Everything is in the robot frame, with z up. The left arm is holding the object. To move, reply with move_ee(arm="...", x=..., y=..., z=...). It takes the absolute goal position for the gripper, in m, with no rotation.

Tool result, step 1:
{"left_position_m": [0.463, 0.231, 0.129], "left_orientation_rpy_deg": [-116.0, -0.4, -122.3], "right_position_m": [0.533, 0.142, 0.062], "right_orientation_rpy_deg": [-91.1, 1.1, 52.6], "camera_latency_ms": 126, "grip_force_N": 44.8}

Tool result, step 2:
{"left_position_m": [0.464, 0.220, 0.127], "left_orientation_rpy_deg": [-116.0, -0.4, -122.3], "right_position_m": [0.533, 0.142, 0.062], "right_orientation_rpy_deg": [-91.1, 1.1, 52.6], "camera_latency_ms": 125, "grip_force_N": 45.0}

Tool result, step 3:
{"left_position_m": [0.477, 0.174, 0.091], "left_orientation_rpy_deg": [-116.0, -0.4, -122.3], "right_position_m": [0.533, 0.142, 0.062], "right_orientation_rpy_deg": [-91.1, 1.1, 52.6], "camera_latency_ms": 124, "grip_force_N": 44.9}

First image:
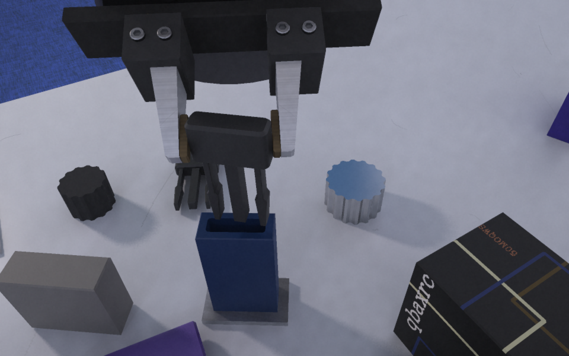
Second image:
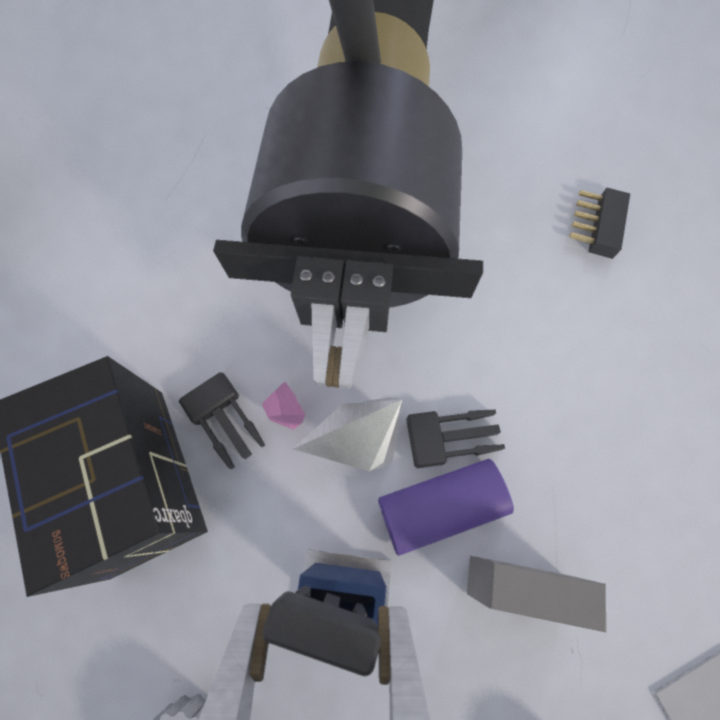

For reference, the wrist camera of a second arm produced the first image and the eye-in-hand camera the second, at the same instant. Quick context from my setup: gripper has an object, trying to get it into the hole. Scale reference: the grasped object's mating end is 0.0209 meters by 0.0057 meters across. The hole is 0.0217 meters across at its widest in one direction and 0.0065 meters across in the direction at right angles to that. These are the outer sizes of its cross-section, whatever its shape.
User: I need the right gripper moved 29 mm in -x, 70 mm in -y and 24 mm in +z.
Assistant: move_ee(arm="right", x=0.504, y=0.072, z=0.086)

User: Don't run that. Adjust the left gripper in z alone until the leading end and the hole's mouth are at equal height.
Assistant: move_ee(arm="left", x=0.477, y=0.174, z=0.086)

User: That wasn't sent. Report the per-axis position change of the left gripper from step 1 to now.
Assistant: [0.014, -0.057, -0.038]

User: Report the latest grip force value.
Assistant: 44.9 N
